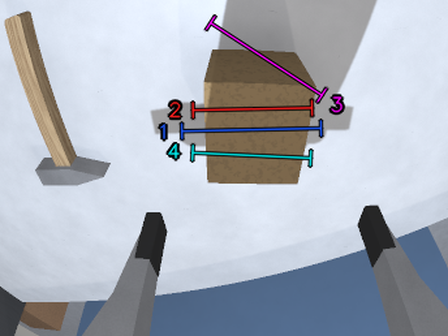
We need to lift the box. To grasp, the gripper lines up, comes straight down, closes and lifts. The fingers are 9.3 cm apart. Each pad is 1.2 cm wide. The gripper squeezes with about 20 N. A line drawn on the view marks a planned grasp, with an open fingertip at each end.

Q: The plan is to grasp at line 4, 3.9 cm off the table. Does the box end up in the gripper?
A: Yes.
